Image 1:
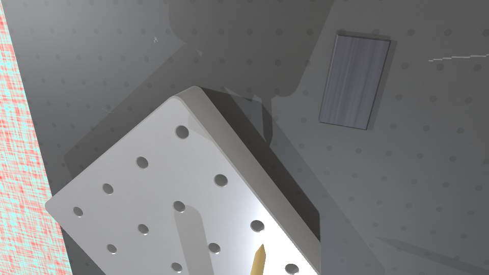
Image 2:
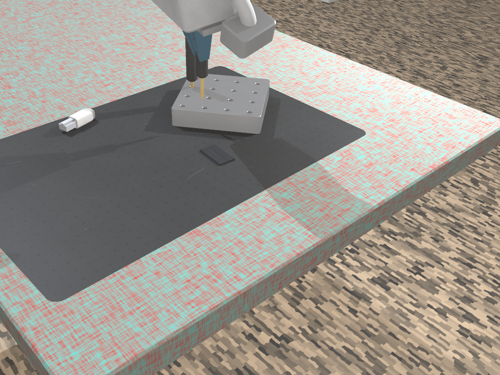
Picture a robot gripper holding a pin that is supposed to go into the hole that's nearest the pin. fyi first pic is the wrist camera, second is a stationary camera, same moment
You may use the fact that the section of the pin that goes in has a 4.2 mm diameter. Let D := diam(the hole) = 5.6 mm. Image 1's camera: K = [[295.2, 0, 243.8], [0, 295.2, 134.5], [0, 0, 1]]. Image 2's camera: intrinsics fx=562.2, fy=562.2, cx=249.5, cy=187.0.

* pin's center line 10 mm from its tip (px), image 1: [259, 262]
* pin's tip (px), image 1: [262, 244]
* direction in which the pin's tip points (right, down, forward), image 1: [0.19, -0.29, 0.94]
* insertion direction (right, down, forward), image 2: [-0.04, 0.82, 0.57]
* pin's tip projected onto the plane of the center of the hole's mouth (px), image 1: [267, 226]
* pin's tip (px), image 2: [202, 100]
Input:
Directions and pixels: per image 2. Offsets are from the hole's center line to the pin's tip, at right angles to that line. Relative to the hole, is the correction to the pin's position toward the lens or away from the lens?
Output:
Away from the lens
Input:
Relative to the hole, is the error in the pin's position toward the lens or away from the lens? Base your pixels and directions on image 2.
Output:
Toward the lens
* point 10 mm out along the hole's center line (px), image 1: [252, 242]
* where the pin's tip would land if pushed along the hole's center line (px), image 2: [202, 109]
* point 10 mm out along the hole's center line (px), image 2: [204, 99]
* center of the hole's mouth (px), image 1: [257, 226]
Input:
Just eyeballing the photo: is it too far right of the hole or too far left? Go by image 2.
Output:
It's too far left.
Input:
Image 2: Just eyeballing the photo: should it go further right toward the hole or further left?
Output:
It should go further right.
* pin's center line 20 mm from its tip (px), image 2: [202, 83]
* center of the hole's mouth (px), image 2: [204, 107]
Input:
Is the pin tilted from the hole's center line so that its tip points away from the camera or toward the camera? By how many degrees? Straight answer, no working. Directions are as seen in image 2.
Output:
4° away
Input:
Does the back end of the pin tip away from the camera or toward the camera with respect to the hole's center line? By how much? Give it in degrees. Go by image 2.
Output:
4° toward
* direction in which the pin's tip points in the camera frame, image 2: [-0.05, 0.78, 0.62]
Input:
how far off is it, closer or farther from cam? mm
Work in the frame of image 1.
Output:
closer, 1.4 mm
